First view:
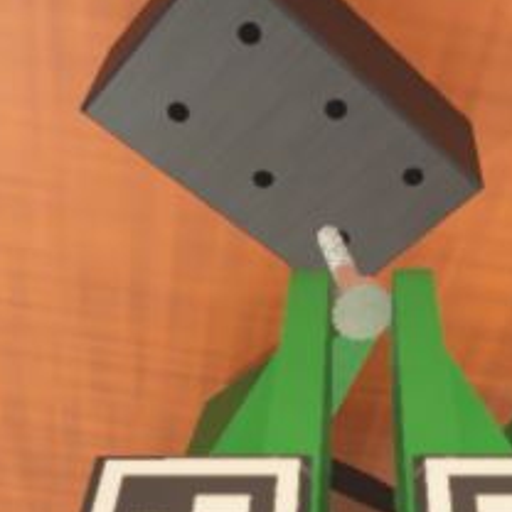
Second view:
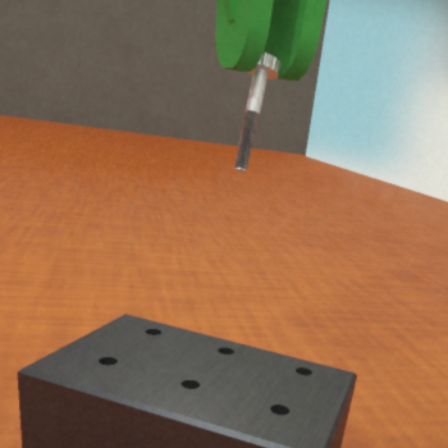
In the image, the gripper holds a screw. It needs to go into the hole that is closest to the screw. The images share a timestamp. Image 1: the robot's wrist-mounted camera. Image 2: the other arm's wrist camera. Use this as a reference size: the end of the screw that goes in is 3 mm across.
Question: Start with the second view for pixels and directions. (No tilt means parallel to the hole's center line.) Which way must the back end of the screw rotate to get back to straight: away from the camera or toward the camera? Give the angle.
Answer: Toward the camera, 16°
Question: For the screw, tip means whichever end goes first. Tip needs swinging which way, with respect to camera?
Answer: Away from the camera.
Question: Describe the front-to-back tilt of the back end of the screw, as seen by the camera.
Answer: Leaning away from the camera
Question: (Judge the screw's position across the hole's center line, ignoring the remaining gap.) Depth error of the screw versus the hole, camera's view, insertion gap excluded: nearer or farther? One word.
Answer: farther
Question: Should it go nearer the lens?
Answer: Yes
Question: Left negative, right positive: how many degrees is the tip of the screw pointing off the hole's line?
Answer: -6°
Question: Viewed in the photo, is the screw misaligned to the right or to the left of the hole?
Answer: Left
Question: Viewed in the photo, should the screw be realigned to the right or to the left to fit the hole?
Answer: Right
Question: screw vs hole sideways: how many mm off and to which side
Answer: 1 mm, left
